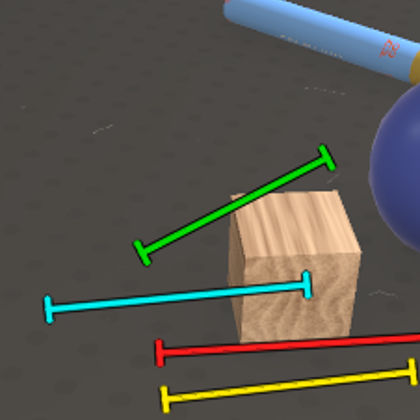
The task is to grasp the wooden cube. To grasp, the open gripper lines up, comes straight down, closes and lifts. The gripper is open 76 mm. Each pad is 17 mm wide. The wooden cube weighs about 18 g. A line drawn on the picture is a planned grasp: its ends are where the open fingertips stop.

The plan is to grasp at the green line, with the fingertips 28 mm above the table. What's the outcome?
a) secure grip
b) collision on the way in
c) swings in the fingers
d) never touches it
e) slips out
e
